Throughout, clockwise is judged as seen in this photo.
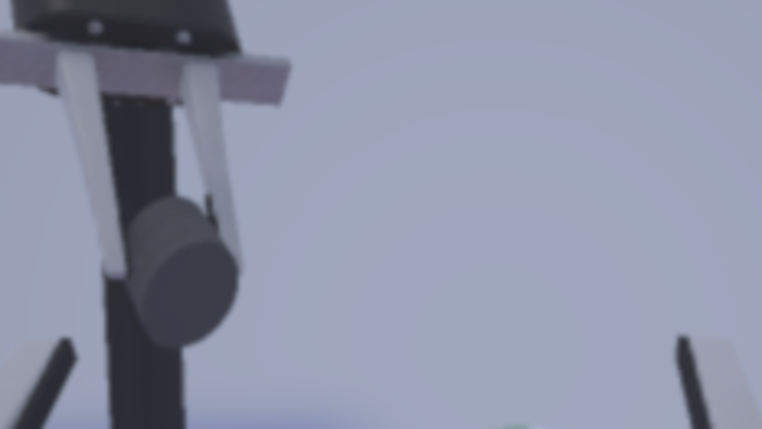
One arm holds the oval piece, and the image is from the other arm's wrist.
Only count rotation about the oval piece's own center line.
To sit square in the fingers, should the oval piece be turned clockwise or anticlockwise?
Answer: Anticlockwise
